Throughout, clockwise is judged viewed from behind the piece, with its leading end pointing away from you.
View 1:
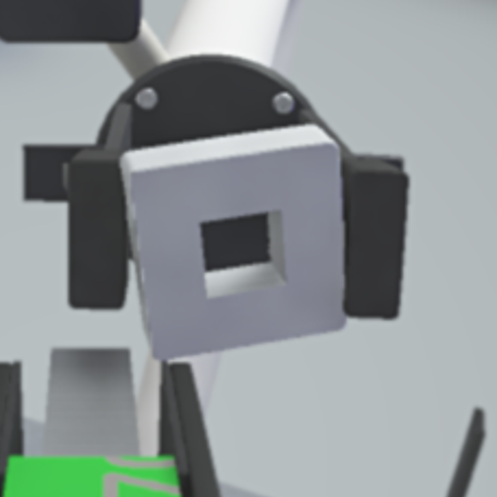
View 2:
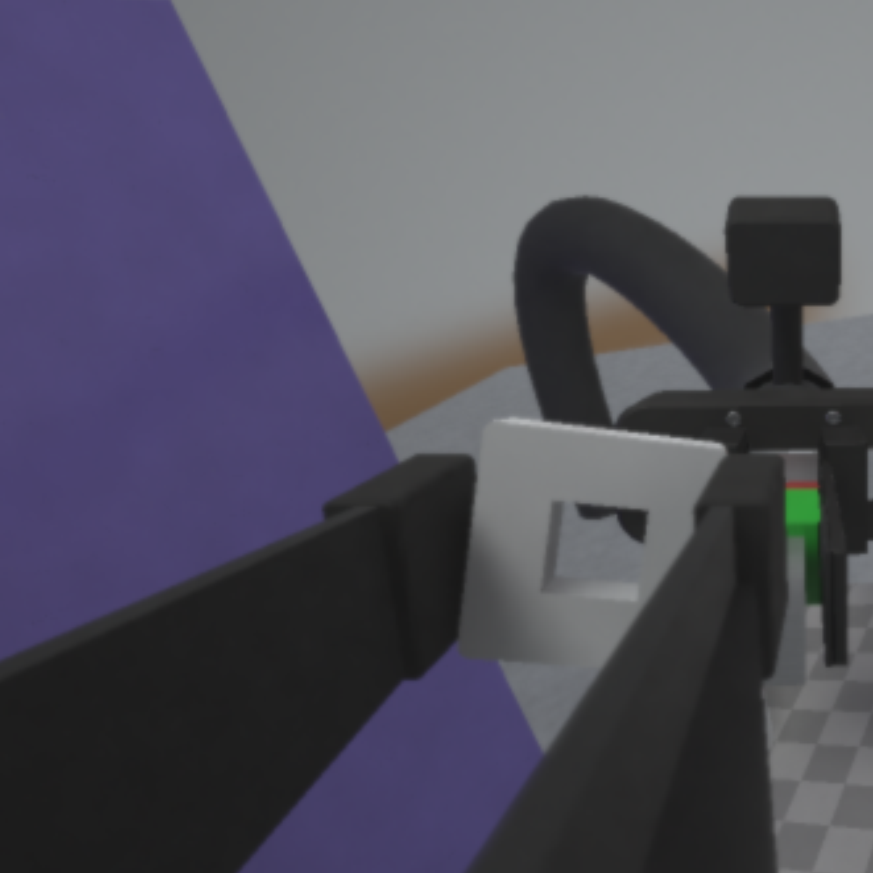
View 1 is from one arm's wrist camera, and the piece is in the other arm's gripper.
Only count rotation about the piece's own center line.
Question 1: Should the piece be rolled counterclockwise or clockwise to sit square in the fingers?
counterclockwise
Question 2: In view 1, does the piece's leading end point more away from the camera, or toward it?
toward
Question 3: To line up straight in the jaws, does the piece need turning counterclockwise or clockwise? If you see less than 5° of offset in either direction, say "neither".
counterclockwise
